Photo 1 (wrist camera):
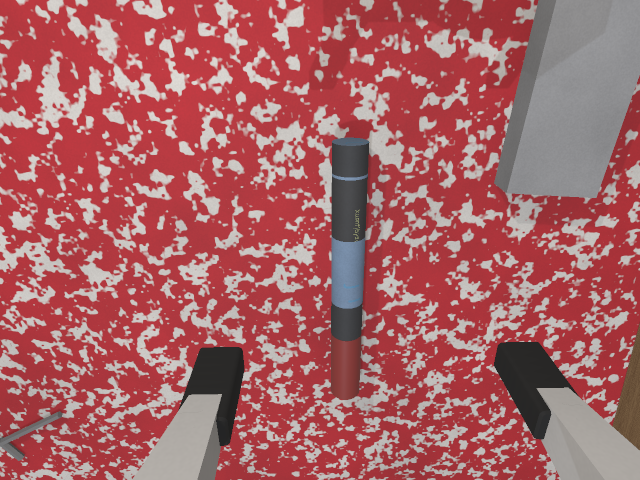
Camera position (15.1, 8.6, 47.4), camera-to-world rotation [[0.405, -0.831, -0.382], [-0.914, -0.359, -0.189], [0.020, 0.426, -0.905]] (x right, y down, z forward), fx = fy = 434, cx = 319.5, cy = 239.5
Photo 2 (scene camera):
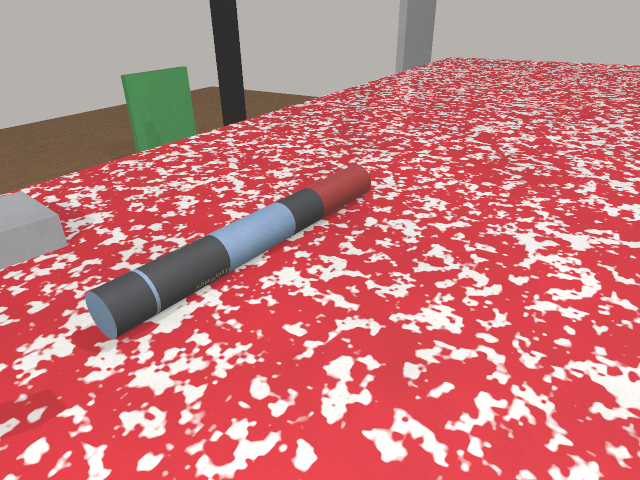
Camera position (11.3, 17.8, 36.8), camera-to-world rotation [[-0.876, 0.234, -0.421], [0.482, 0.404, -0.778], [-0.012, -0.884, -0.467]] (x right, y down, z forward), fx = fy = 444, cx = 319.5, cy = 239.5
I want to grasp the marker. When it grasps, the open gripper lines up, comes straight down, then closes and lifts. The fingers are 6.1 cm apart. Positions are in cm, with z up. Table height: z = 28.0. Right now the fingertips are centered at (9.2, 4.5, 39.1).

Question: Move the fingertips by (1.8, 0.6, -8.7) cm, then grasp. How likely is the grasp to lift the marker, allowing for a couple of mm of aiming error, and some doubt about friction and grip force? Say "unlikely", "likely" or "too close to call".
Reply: unlikely

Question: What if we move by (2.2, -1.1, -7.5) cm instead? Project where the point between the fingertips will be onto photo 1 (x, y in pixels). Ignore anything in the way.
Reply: (397, 192)

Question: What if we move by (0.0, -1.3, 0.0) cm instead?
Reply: (418, 372)

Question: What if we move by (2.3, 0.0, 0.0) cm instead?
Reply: (416, 280)

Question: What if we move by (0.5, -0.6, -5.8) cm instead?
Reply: (371, 243)
